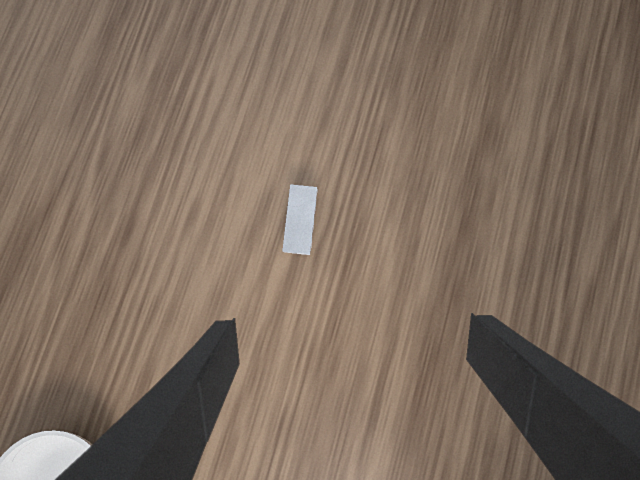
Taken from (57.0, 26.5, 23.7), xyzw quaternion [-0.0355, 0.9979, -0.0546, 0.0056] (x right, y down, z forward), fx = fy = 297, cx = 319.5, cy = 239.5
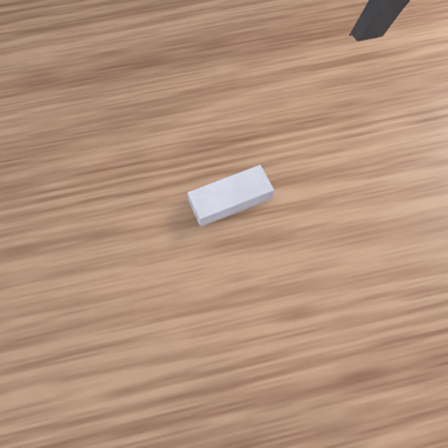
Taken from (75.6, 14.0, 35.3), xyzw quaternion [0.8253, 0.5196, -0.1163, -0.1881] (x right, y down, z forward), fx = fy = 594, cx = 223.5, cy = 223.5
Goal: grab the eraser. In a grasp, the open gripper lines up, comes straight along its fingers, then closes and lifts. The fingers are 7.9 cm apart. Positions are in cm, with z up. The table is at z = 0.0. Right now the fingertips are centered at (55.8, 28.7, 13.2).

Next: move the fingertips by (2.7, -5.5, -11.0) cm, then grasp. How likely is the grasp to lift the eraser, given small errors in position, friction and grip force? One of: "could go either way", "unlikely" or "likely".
unlikely
